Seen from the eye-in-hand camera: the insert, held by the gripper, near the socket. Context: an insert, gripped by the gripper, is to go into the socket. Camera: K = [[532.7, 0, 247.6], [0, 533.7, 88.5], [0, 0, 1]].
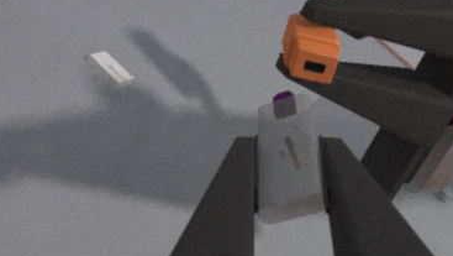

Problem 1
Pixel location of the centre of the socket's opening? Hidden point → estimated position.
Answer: (314, 67)
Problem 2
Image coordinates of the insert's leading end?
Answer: (283, 94)
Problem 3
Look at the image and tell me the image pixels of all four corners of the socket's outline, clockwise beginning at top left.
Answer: (305, 60), (326, 65), (323, 73), (303, 69)
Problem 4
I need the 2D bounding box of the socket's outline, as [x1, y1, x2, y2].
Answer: [303, 60, 326, 73]
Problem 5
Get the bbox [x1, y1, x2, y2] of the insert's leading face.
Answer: [277, 90, 290, 98]
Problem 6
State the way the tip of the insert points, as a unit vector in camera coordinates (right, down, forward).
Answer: [0.01, -0.51, 0.86]
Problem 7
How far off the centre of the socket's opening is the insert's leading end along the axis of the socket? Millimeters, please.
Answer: 9.8 mm
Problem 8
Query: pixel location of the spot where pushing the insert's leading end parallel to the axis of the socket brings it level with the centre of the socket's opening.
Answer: (282, 77)
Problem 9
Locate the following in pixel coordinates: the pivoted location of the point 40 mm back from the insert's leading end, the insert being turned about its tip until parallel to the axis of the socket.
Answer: (291, 188)
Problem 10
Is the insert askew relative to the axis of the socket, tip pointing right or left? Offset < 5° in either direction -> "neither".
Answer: neither
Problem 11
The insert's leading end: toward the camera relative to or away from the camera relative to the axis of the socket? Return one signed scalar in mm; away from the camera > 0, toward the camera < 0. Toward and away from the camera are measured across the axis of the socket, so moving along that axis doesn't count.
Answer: +1.8
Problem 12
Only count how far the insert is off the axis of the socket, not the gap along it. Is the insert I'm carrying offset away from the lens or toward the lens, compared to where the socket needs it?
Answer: It's offset away from the lens.
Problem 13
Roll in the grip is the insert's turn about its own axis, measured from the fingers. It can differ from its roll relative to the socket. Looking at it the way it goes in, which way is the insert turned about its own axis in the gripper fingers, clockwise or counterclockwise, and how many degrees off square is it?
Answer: 20° counterclockwise
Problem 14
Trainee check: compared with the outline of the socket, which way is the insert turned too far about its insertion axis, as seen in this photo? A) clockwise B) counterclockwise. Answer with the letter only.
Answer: B
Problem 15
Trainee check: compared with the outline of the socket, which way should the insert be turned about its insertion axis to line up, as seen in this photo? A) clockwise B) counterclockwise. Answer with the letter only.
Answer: A
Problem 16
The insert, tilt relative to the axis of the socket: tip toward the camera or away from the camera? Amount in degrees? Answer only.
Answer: 0°
